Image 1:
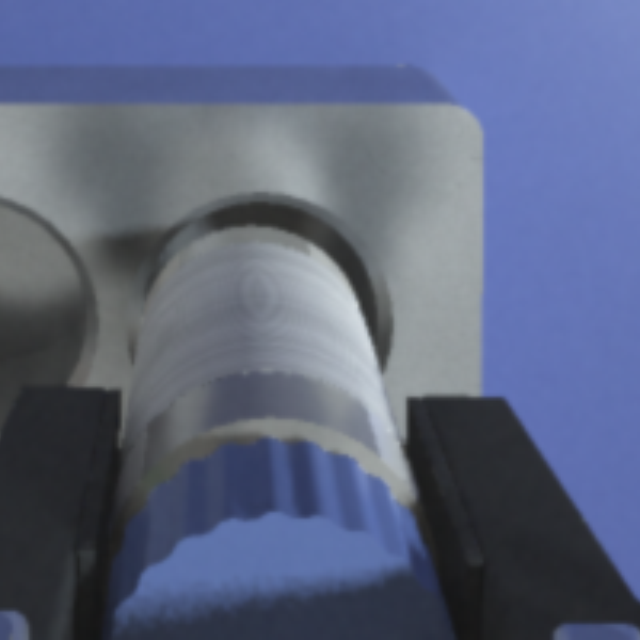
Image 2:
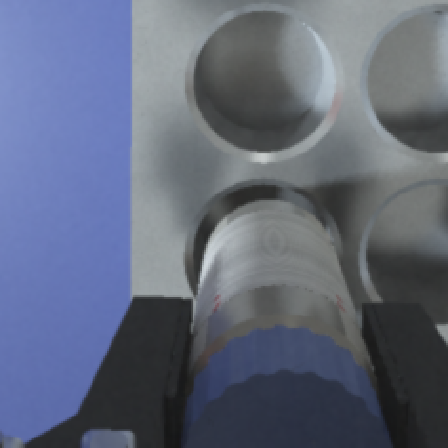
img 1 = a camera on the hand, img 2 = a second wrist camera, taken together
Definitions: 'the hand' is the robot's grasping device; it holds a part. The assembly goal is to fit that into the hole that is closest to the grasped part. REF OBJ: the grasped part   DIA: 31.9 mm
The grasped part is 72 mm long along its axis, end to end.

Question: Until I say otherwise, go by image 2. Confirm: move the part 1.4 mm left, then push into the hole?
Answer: Yes. It's already straight, so go ahead.
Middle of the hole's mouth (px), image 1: (259, 325)
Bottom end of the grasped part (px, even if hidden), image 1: (250, 331)
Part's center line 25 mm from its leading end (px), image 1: (257, 416)
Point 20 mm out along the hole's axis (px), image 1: (266, 389)
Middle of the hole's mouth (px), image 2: (263, 258)
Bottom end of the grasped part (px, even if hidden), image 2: (269, 262)
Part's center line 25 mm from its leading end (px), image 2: (273, 312)
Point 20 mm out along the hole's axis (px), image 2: (265, 295)
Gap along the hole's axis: 2.3 mm
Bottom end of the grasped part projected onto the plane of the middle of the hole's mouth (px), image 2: (269, 258)
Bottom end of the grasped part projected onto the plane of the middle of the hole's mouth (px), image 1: (250, 324)
